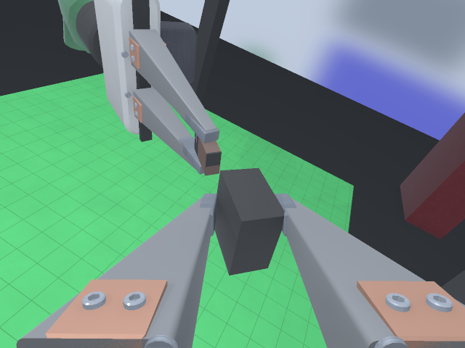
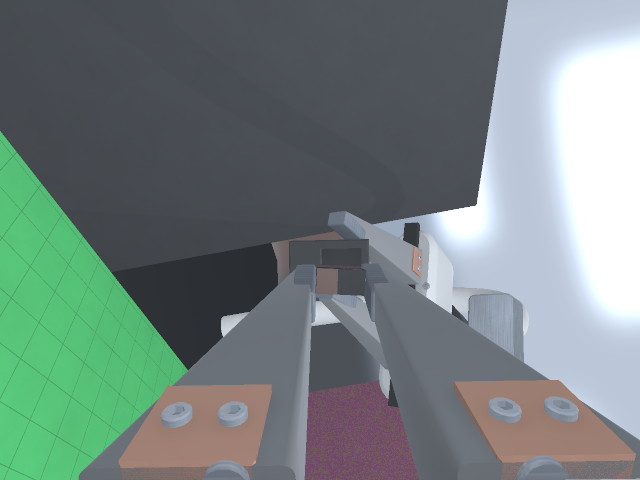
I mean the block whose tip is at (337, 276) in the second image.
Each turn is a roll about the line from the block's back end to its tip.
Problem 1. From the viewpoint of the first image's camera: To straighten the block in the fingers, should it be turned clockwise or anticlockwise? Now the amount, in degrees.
4 deg clockwise
